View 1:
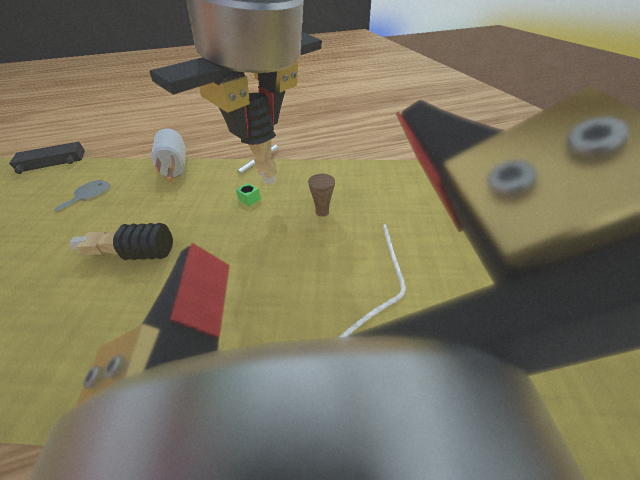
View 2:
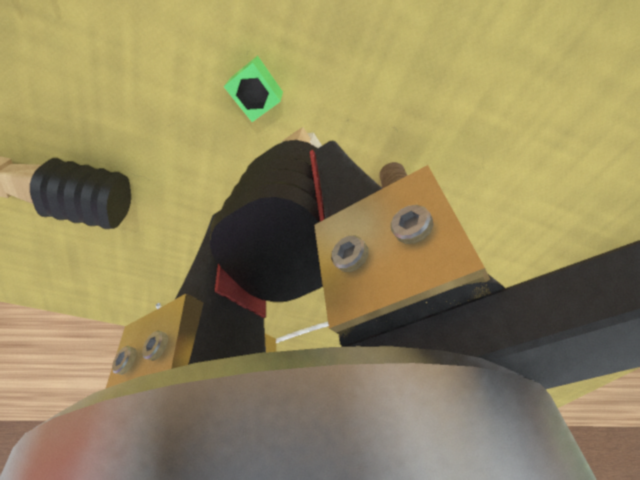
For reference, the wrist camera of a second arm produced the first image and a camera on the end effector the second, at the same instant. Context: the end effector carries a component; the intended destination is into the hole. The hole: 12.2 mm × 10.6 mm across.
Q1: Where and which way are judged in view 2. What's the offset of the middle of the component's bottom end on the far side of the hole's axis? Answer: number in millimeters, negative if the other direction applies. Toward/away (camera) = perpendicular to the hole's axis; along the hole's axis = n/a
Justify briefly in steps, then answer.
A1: View 2: tip at x=307, y=145, hole at x=252, y=94
View 1: tip at x=269, y=181, hole at x=247, y=189
Let g be the gap along the axis, d the offset away from view 2's camera, and s the offset to the right in view 2
s ≈ 22.9 mm
In view 2 it looks 4.8 mm out along the axis: 0.33 g + 0.91 d - 0.25 s = 4.8
In view 1 it looks 2.2 mm out along the axis: 0.83 g - 0.53 d - 0.18 s = 2.2
Solving: g = 12.2 mm, d = 7.1 mm
So: 7.1

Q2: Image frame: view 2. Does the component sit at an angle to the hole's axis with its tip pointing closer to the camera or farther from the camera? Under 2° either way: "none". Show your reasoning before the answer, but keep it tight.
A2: Tip at x=307, y=145
50 mm back along its center line: x=286, y=215
If it were straight, that would be at x=301, y=236
The difference has a component of 16.0 px closer to the camera
At about 3.42 px/mm, that's 16.0 / 3.42 = 4.7 mm
Its rear end leans asin(4.7 / 50) = 5° that way, so its tip points farther from the camera
So: farther

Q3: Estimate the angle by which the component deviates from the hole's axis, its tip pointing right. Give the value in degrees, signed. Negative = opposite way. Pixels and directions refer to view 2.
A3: 6
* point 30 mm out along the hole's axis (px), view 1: x=239, y=158
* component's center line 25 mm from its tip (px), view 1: x=262, y=153
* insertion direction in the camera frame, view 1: [0.03, 0.70, 0.71]
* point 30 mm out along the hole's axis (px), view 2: x=235, y=126
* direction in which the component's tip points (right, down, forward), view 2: [0.08, -0.55, 0.83]
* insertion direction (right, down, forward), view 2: [0.01, -0.65, 0.76]
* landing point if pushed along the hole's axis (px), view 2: x=308, y=131
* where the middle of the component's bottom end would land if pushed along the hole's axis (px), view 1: x=271, y=193

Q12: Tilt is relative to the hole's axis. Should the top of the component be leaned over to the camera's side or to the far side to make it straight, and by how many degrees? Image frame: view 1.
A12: To the camera's side, 7 degrees.

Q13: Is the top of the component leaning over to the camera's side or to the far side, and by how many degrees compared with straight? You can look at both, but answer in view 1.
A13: To the far side, 7 degrees.
